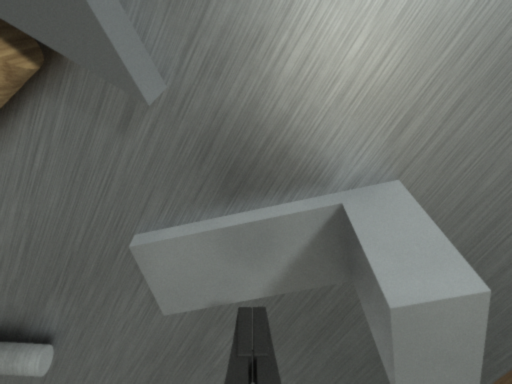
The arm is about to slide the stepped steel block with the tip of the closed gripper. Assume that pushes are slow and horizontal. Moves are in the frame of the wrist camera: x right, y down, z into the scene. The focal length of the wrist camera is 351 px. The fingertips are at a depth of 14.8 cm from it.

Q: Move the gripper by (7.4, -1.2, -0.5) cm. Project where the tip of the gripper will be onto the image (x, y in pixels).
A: (432, 296)

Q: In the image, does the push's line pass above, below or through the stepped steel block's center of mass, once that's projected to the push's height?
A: Below it

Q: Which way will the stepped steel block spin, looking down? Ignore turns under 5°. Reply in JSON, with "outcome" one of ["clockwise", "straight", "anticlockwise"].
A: {"outcome": "anticlockwise"}

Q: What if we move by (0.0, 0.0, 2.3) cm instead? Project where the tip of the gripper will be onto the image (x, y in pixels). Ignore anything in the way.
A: (252, 303)

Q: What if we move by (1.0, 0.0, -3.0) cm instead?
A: (281, 353)

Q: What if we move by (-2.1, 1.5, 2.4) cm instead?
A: (209, 332)

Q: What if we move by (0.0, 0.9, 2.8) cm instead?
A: (252, 316)

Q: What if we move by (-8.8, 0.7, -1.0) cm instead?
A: (28, 348)
